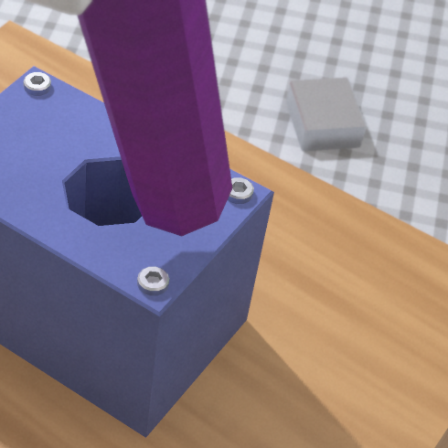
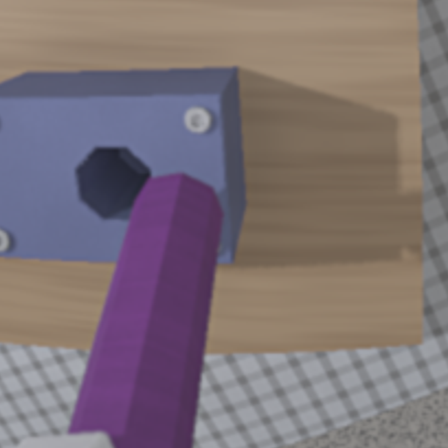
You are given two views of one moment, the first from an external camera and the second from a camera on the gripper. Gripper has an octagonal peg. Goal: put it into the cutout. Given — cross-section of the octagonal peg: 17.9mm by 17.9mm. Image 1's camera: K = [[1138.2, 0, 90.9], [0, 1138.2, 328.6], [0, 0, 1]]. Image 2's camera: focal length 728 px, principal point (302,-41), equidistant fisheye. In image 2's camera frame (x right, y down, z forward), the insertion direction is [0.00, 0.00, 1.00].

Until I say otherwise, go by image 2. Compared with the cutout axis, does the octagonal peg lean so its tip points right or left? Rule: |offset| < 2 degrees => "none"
none
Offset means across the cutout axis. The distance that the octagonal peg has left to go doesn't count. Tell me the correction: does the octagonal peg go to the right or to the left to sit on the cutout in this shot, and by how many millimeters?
To the left, 17.6 millimeters
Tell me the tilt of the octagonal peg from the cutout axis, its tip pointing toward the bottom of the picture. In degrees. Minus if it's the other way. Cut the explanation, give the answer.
-19
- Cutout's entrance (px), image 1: (110,190)
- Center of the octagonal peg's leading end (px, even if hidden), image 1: (182,192)
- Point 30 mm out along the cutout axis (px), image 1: (116,77)
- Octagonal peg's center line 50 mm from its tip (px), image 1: (146,34)
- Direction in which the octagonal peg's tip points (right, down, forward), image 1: [0.18, 0.37, 0.91]
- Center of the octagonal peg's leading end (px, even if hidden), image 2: (179,205)
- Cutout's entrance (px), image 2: (114,184)
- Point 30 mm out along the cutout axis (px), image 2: (77,229)
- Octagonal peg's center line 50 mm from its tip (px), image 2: (141,385)
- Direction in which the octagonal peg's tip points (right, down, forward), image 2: [0.00, -0.32, 0.95]
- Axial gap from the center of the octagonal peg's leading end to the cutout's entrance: 11.6 mm
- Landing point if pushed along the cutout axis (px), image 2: (188,189)
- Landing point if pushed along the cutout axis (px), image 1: (177,232)
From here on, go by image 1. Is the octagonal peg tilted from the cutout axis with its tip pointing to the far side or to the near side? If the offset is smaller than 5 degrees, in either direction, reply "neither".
Far side
